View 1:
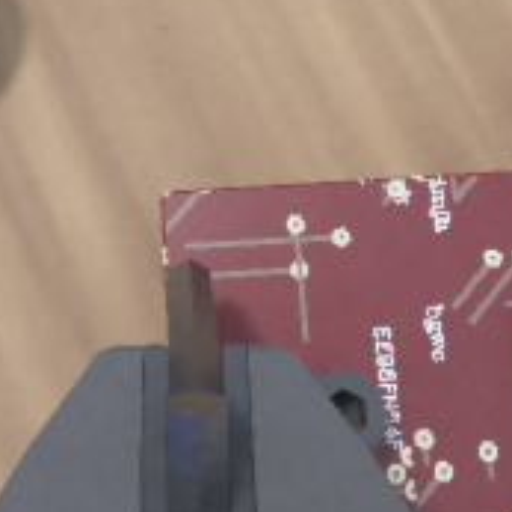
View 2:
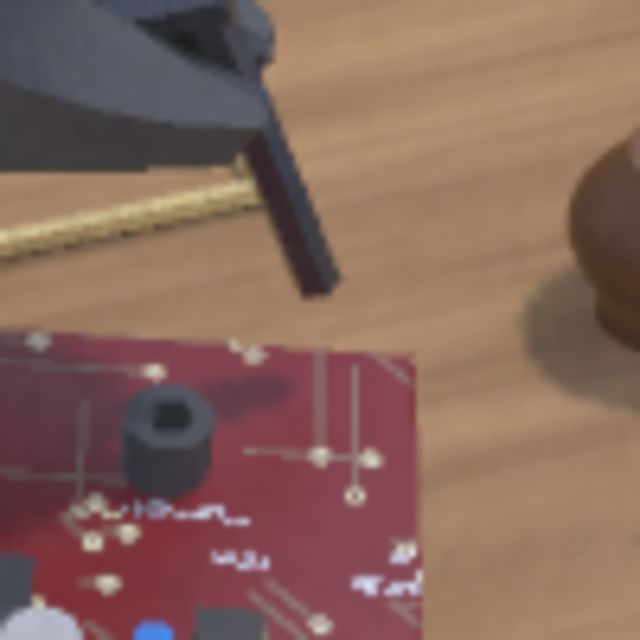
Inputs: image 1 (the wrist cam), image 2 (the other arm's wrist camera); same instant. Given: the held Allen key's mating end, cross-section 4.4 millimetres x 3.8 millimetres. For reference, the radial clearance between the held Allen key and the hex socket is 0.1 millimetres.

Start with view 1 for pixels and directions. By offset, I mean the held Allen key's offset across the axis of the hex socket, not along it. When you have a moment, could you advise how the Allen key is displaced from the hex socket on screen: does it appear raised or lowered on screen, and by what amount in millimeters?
Raised, 11.8 mm

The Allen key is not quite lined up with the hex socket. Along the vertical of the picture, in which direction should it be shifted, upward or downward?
Downward

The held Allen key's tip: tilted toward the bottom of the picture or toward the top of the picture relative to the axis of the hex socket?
Up
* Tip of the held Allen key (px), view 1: (189, 280)
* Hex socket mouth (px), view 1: (344, 414)
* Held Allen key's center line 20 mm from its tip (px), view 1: (194, 361)
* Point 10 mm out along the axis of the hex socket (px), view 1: (359, 417)
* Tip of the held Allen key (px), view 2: (319, 285)
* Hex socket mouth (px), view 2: (169, 416)
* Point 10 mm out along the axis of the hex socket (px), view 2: (176, 333)
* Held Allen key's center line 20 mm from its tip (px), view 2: (252, 119)
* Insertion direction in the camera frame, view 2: [-0.05, 0.66, 0.75]
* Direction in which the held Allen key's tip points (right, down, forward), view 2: [0.32, 0.64, 0.70]
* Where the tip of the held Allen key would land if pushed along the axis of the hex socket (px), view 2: (314, 316)
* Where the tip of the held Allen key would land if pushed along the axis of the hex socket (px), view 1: (189, 283)

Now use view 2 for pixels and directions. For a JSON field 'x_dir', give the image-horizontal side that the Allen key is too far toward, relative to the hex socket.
right
